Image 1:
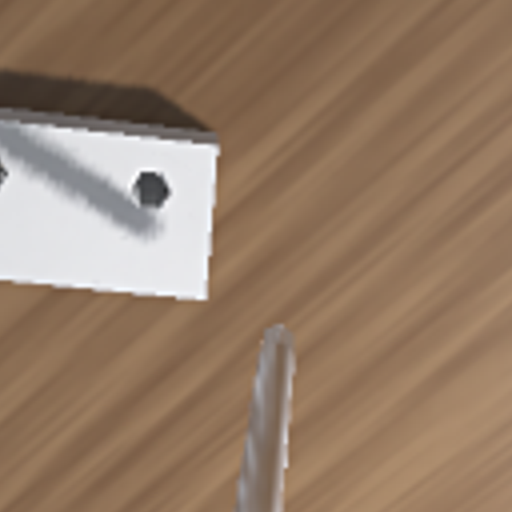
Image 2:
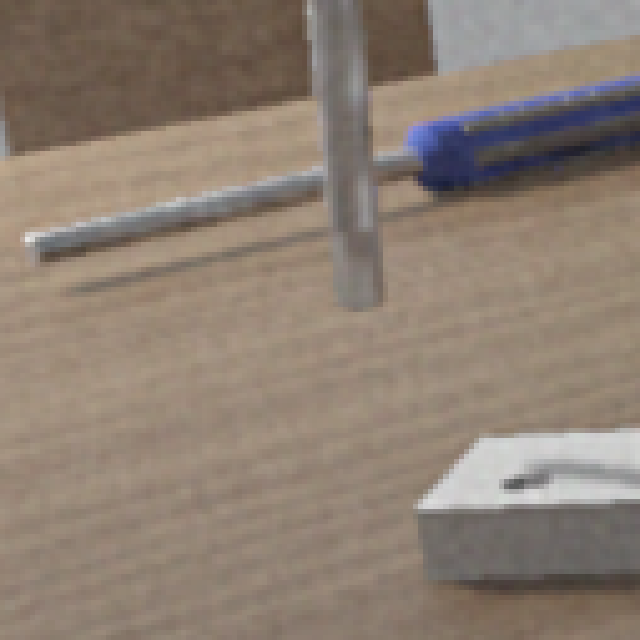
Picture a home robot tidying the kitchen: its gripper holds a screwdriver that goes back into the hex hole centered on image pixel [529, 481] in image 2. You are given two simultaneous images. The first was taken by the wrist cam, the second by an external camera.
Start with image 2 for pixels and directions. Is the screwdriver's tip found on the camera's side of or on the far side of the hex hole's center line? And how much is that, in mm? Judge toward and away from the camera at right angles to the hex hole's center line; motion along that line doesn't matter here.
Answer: Far side, 24.8 mm
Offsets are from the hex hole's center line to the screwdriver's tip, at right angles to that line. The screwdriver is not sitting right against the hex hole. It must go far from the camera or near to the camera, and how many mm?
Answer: Near to the camera, by 24.8 mm.
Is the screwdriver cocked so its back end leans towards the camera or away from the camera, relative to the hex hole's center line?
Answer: Towards
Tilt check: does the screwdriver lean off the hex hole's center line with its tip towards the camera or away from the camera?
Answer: Away
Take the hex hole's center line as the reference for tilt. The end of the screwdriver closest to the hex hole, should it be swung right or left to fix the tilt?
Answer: It should be swung right.
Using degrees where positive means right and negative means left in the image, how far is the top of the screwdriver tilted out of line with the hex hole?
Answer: 4.4°
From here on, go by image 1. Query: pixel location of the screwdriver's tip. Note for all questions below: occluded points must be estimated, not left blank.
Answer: (278, 340)
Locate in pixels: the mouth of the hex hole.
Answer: (149, 190)
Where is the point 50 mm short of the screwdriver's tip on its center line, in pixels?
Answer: (264, 454)
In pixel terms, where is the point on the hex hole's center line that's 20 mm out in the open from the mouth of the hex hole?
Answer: (146, 226)
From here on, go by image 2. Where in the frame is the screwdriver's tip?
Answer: (360, 305)
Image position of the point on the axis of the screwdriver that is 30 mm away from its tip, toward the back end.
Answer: (339, 54)
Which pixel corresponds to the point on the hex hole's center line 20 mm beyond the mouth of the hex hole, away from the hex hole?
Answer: (505, 310)
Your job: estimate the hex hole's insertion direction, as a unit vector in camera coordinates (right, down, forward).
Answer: [0.10, 0.92, 0.37]
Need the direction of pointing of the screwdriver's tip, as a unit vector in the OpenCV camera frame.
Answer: [0.01, 0.90, 0.43]
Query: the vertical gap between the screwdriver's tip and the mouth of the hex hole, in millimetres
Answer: 17.5 mm
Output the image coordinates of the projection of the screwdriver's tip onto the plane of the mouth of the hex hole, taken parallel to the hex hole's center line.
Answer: (383, 445)
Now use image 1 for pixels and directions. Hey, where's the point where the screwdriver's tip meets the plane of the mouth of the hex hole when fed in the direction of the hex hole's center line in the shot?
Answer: (273, 303)
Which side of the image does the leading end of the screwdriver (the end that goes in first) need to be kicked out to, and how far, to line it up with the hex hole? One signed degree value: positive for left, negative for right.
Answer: 5.2°
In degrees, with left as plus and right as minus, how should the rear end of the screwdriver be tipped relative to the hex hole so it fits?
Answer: -5.2°
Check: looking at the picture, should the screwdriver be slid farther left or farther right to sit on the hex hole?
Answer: Farther left
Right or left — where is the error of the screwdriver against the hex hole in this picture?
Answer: Right
